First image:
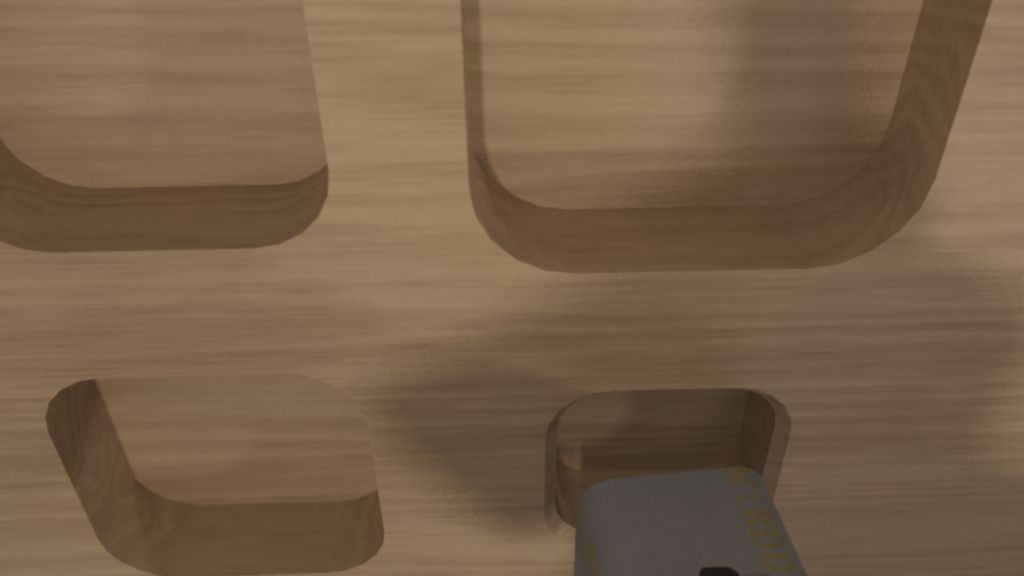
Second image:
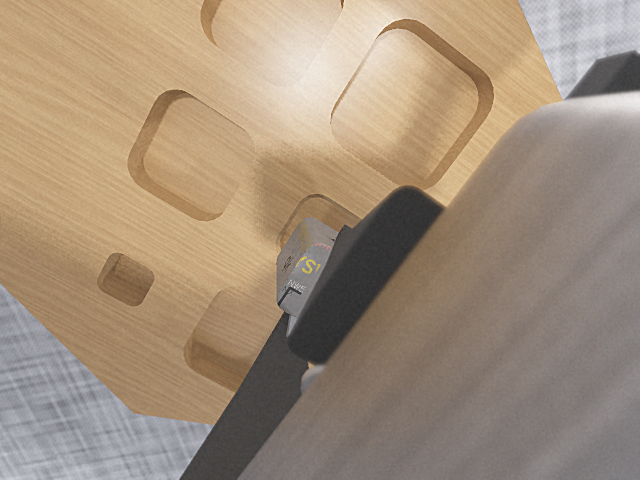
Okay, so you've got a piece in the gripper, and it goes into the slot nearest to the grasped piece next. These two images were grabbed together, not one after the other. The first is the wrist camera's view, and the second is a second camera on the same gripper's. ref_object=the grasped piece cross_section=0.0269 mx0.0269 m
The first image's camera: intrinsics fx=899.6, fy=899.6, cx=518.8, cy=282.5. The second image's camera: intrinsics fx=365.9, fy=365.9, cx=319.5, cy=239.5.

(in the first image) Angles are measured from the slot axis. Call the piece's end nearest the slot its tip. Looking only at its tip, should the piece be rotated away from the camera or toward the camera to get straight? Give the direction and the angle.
Toward the camera, 2.1°
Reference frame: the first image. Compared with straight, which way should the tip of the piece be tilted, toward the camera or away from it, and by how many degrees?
Toward the camera, 2.1°
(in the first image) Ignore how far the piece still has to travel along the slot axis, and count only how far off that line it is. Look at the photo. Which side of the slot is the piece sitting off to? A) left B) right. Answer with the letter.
A
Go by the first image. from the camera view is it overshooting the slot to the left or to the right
to the left
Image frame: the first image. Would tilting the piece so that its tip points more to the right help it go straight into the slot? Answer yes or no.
yes
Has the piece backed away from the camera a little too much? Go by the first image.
Yes
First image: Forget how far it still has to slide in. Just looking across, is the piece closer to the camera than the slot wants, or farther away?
farther away
